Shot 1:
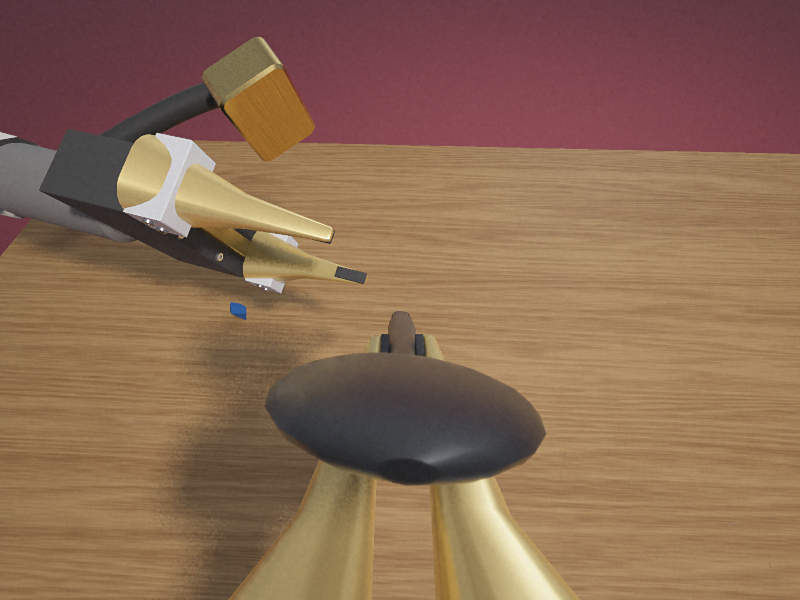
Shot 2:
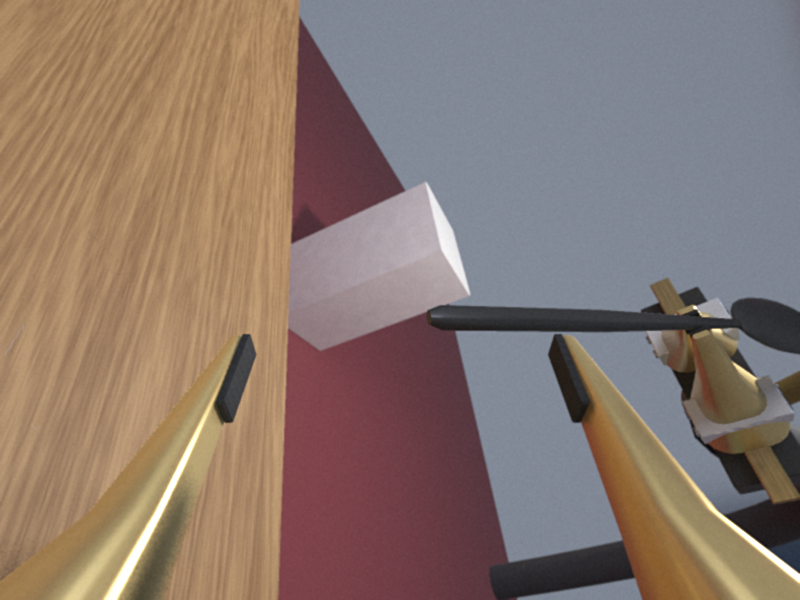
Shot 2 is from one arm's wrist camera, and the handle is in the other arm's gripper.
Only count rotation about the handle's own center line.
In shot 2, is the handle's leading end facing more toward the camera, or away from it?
toward
